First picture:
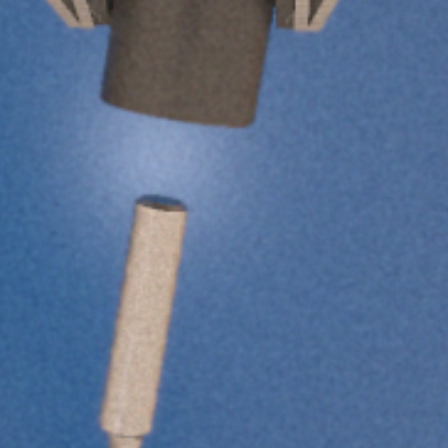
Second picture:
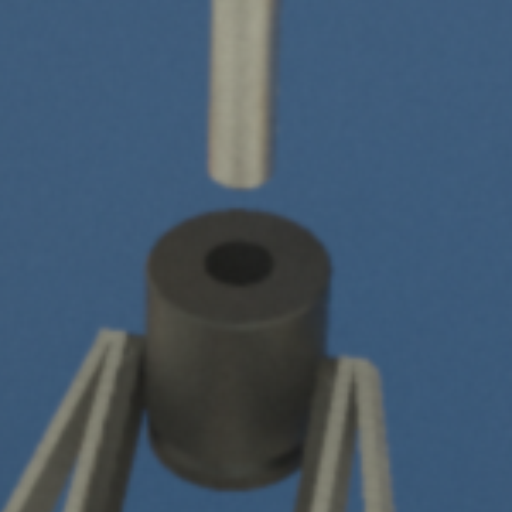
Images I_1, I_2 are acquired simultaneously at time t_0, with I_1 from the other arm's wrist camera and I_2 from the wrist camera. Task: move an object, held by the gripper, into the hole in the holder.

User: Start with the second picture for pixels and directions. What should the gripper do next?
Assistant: It's lined up and straight, so push it straight in.
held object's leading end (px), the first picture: (162, 199)
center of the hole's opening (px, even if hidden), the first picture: (176, 112)
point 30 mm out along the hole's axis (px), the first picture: (139, 338)
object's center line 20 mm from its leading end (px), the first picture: (137, 348)
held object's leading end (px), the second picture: (241, 173)
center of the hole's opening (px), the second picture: (239, 262)
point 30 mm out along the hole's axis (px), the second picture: (246, 14)
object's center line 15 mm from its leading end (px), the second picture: (245, 46)
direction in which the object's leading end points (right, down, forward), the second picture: [-0.05, 0.91, 0.40]
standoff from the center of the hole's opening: 11.4 mm
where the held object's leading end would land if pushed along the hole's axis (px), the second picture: (239, 262)
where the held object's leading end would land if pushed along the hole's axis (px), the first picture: (177, 112)
